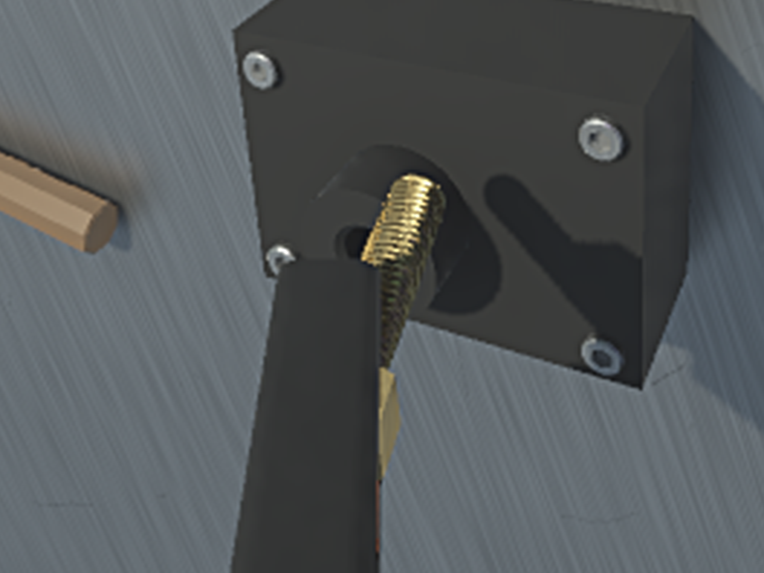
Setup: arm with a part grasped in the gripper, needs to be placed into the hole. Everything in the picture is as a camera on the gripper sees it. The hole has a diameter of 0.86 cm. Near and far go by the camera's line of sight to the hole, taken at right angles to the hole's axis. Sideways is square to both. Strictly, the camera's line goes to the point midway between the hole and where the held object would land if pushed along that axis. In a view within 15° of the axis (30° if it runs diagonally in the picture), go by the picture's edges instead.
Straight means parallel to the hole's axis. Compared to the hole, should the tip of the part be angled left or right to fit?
Right.

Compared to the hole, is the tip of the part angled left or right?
Left.

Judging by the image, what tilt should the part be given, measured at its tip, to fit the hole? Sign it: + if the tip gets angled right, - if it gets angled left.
11°

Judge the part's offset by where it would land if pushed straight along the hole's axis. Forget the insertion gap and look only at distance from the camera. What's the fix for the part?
Move it away from the camera.

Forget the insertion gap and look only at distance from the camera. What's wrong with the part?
Too close to the camera.

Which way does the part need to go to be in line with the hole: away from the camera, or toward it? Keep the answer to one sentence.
It needs to go away from the camera.

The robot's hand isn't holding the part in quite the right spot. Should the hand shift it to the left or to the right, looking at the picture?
It should shift it to the left.

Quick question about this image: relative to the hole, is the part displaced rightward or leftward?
It's displaced rightward.
